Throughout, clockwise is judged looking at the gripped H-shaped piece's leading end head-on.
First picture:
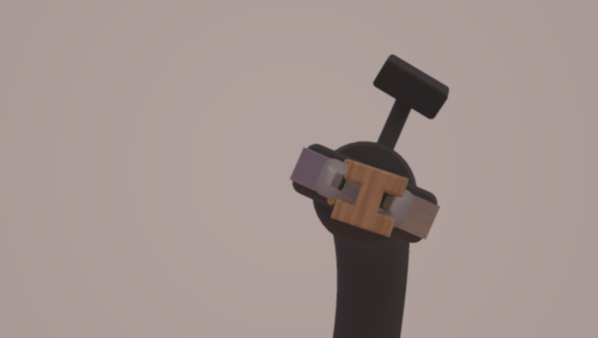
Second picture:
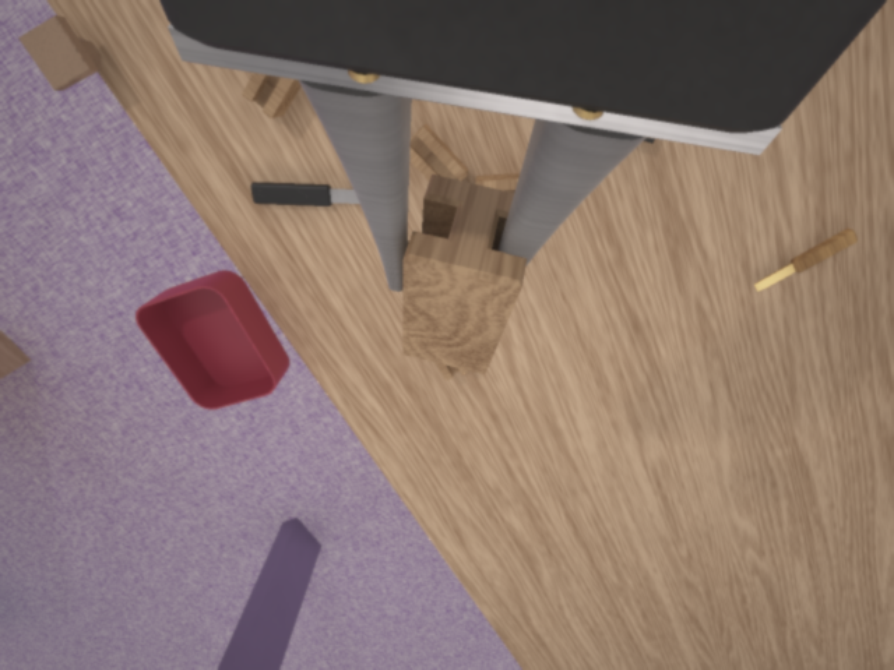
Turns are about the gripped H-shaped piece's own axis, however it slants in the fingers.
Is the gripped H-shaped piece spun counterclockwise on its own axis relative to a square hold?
Yes
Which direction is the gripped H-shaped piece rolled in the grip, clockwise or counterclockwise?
Counterclockwise
